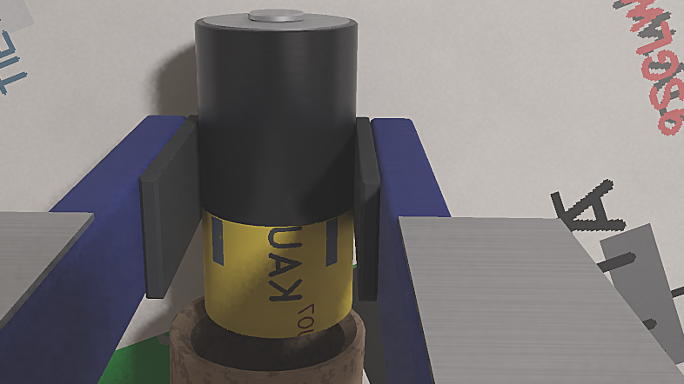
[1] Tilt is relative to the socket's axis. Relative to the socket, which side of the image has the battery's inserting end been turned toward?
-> Right
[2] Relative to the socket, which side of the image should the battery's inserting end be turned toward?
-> Left
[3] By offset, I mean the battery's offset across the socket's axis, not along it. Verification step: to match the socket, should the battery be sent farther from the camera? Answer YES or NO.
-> NO
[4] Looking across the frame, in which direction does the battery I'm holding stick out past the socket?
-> To the right.
